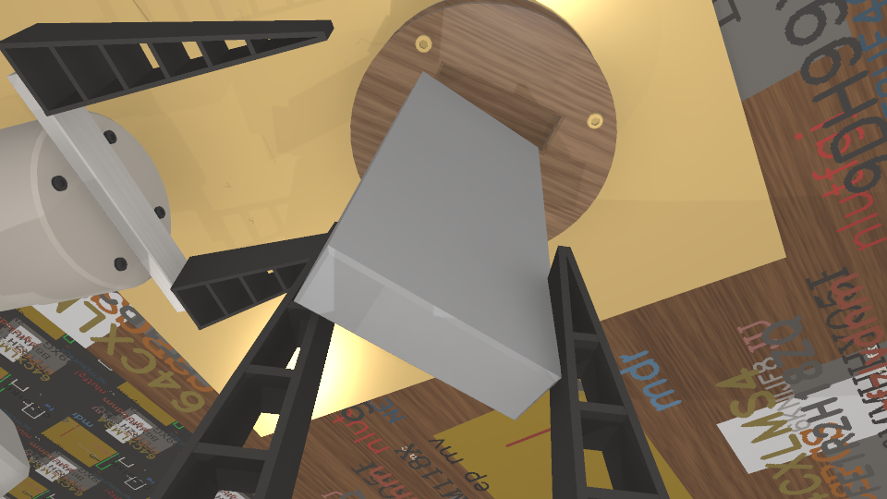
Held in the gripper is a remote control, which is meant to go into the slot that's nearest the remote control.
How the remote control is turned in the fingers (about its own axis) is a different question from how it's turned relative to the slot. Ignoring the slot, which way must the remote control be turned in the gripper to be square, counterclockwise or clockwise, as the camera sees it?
It must be turned counterclockwise in the gripper.
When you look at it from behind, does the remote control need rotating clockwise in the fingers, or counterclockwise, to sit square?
counterclockwise
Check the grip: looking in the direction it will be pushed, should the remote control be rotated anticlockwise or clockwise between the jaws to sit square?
It should be rotated anticlockwise between the jaws.
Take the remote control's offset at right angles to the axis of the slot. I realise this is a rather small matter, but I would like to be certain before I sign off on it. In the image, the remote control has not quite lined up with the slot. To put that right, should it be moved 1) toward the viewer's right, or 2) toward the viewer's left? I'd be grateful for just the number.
1
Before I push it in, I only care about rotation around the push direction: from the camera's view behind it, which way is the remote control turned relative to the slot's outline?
Clockwise
